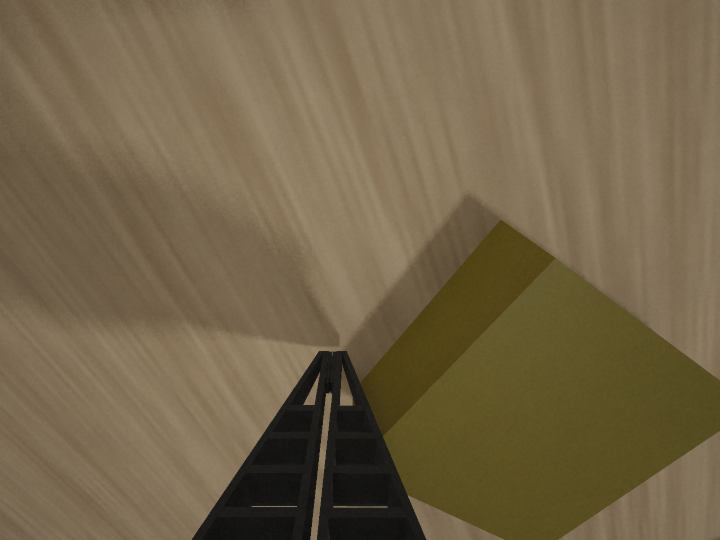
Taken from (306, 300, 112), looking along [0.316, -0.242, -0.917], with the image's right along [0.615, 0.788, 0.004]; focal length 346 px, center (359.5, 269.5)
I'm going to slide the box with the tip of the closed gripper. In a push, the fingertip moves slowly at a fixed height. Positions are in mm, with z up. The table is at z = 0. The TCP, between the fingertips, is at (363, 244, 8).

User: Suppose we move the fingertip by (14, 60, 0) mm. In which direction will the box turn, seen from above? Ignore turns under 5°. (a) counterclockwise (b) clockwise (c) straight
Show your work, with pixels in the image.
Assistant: The push goes from (333, 356) to (496, 294).
In the image, it goes mostly right.
The center of mass is at (519, 397). Projected to the push's height, it's at (508, 379).
The push's line passes above the center of mass.
Pushing right, above the center of mass, turns it clockwise.
Answer: b

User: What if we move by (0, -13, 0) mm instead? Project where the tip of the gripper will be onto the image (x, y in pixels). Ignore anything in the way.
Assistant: (306, 374)

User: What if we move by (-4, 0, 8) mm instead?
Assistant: (323, 363)

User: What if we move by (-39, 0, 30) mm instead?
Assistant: (226, 332)

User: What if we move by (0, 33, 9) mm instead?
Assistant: (410, 323)

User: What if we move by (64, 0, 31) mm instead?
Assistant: (445, 534)
